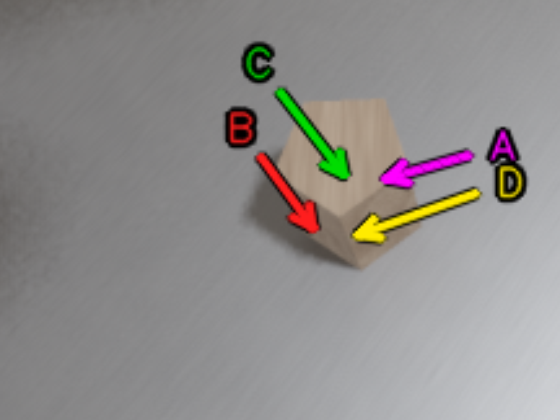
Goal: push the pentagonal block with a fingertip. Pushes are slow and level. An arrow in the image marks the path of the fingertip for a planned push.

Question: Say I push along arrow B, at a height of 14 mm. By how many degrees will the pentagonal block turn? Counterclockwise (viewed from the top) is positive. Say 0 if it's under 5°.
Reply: 35
